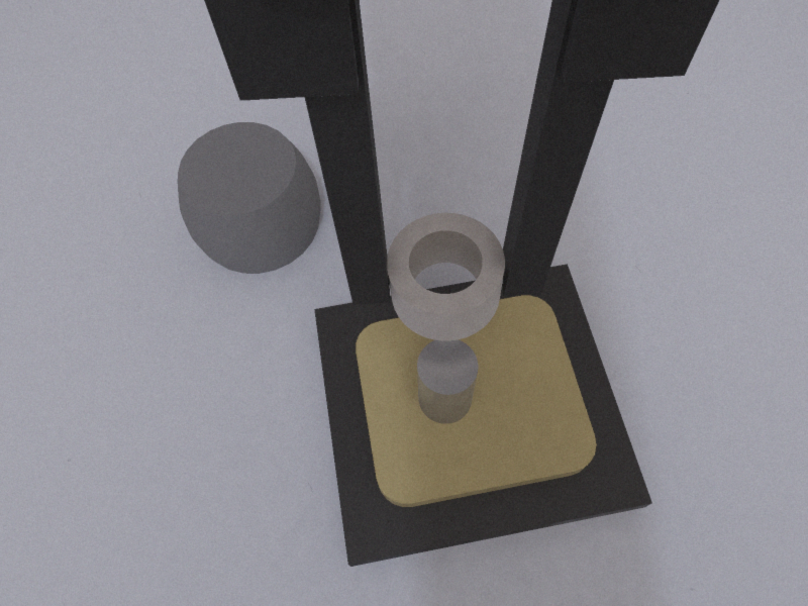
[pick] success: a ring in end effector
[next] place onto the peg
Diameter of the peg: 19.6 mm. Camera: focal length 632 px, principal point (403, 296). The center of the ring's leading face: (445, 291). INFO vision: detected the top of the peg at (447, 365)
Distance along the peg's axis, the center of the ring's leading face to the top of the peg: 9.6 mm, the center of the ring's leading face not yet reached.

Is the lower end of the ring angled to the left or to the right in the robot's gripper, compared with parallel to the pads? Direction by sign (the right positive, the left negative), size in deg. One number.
1
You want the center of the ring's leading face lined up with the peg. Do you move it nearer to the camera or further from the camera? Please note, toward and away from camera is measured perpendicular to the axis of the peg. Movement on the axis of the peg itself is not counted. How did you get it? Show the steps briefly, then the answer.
Lower end at (445, 291), peg at (447, 365)
Gap along the axis ≈ 9.6 mm
Pushed straight on, it lands at (444, 304)
Its miss has a component of 60.3 px further from the camera
Scale that way ≈ 2.77 px/mm
Offset = 60.3 / 2.77 = 21.8 mm
Answer: Nearer
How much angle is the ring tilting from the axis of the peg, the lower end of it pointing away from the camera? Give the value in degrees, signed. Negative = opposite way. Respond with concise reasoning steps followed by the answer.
Lower end at (445, 291)
10 mm back along its center line: (445, 276)
If it were straight, that would be at (446, 276)
The difference has a component of 0.1 px nearer to the camera
At about 2.81 px/mm, that's 0.1 / 2.81 = 0.0 mm
Its tail end leans asin(0.0 / 10) = 0° that way
Answer: 0
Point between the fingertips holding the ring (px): (445, 284)
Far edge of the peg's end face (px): (449, 337)
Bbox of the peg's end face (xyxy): [417, 337, 477, 394]
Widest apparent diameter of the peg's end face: 61 px
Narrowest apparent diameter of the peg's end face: 56 px
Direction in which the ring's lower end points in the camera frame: [0.06, 0.46, 0.89]
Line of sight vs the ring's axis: 28°
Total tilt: 1°
